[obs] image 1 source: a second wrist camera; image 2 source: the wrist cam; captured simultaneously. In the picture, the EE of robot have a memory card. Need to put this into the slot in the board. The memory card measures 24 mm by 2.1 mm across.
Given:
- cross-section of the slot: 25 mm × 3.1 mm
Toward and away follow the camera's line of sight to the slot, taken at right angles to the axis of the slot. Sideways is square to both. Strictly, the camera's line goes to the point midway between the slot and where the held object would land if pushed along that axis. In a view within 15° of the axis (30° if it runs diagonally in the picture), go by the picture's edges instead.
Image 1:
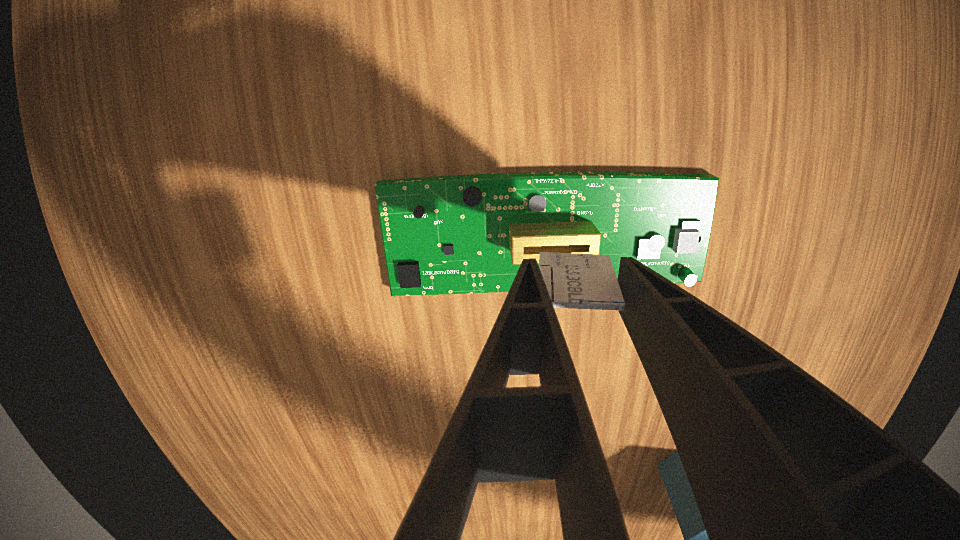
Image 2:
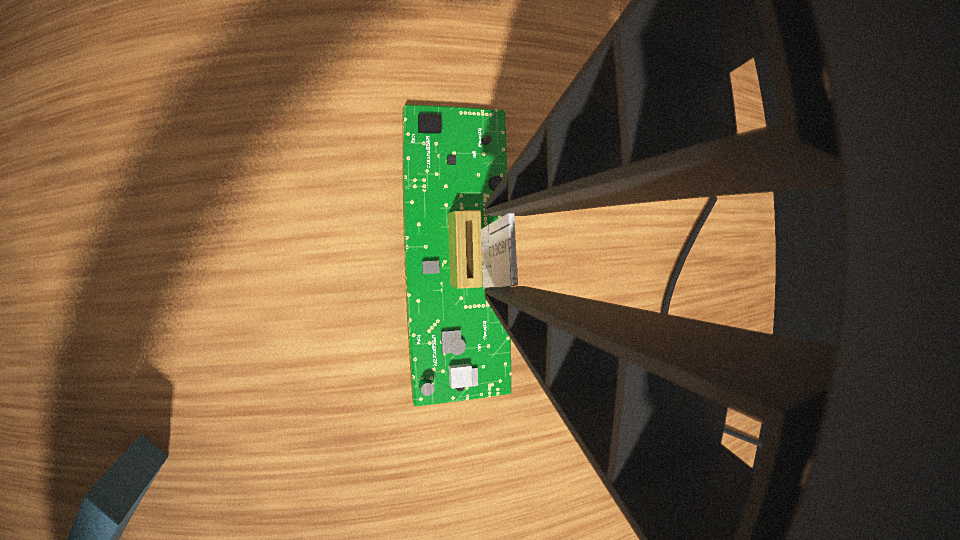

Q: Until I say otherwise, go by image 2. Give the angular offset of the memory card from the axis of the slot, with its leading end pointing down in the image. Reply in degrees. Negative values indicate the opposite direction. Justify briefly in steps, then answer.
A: Leading end at (484, 259)
30 mm back along its center line: (511, 249)
If it were straight, that would be at (512, 262)
The difference has a component of 12.6 px up in the image
At about 3.0 px/mm, that's 12.6 / 3.0 = 4.2 mm
Its rear end leans asin(4.2 / 30) = 8° that way, so its leading end points down in the image
=> 8
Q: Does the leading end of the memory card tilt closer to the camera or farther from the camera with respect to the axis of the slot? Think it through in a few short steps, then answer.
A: Leading end at (484, 259)
30 mm back along its center line: (511, 249)
If it were straight, that would be at (512, 262)
The difference has a component of 2.2 px closer to the camera
At about 2.78 px/mm, that's 2.2 / 2.78 = 0.8 mm
Its rear end leans asin(0.8 / 30) = 2° that way, so its leading end points farther from the camera
=> farther
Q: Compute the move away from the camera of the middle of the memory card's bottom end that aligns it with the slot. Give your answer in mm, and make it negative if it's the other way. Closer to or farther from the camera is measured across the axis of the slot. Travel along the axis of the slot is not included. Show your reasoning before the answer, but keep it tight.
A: Image 2: leading end at (484, 259), slot at (469, 249)
Image 1: leading end at (574, 255), slot at (556, 249)
Let g be the gap along the axis, d the offset away from image 2's camera, and s the offset downward in image 2
s ≈ 3.5 mm
In image 2 it looks 6.2 mm out along the axis: 0.28 g + 0.96 d - 0.03 s = 6.2
In image 1 it looks 4.4 mm out along the axis: 0.44 g - 0.78 d + 0.45 s = 4.4
Solving: g = 11.9 mm, d = 3.1 mm
=> -3.1
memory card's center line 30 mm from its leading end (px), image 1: (581, 302)
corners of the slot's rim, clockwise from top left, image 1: (523, 246), (589, 244), (589, 252), (523, 254)
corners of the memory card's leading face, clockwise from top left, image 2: (480, 229), (485, 229), (488, 288), (483, 289)
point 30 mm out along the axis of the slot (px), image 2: (493, 250)
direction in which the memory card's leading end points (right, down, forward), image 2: [-0.29, 0.08, 0.95]
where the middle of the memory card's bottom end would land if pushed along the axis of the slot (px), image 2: (475, 258)
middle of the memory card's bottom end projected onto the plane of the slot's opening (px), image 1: (567, 242)
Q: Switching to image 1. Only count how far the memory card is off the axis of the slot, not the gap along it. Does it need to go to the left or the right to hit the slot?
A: left
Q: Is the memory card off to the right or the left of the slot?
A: It's off to the right.
